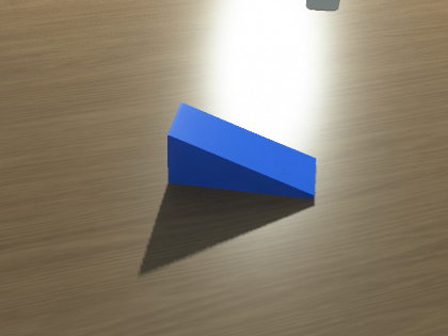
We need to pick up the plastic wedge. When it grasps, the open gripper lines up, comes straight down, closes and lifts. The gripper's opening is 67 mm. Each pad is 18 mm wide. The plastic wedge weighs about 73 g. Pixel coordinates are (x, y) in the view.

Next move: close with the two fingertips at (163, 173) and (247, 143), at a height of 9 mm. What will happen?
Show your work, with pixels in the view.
Way in: a finger hits the plastic wedge at (249, 131).
Answer: A finger hits the plastic wedge on the way in.
